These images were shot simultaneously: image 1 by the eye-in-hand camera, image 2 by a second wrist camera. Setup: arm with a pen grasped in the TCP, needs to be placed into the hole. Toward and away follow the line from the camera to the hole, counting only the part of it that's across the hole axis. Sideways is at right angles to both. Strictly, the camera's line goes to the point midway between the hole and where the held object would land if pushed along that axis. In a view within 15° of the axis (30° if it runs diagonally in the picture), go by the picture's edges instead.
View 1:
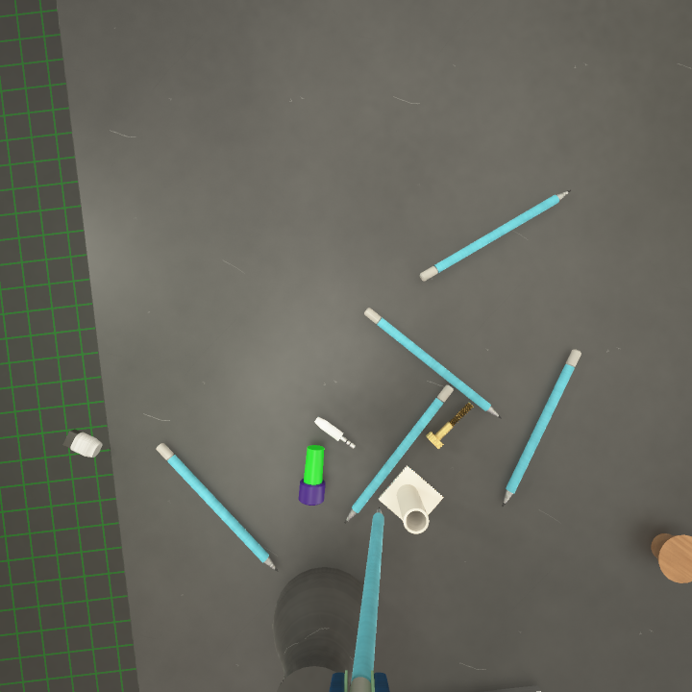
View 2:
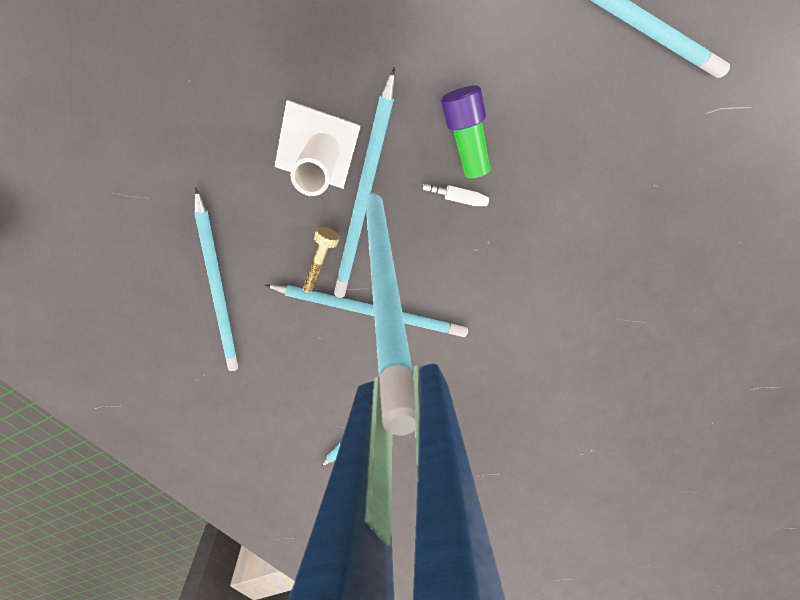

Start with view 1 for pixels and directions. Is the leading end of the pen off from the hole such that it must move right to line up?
yes
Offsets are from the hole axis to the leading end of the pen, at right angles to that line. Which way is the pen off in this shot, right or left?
It's off to the left.
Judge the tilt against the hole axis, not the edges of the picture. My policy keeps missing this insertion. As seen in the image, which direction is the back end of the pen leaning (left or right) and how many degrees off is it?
Left, 6.5 degrees
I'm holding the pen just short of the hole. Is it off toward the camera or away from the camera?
It's off toward the camera.
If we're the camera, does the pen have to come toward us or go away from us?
away from us
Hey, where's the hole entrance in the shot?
(416, 521)
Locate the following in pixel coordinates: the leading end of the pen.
(379, 507)
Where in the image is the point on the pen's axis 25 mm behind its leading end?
(377, 527)
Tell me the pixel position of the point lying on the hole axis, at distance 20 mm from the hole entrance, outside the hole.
(421, 536)
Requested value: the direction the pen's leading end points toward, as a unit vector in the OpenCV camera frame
[0.11, -0.03, 0.99]
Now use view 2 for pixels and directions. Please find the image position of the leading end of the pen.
(372, 192)
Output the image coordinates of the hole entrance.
(310, 177)
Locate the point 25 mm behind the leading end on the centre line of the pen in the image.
(375, 211)
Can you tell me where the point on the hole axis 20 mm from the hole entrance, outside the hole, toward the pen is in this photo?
(302, 193)
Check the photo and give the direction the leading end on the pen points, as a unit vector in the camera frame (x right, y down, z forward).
[-0.09, -0.51, 0.85]
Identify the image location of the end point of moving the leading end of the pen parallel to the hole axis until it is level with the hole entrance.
(374, 183)
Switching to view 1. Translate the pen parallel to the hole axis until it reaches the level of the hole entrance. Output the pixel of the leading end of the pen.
(378, 500)
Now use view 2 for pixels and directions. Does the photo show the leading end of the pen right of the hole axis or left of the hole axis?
right
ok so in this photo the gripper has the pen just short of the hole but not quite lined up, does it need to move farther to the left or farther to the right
farther to the left
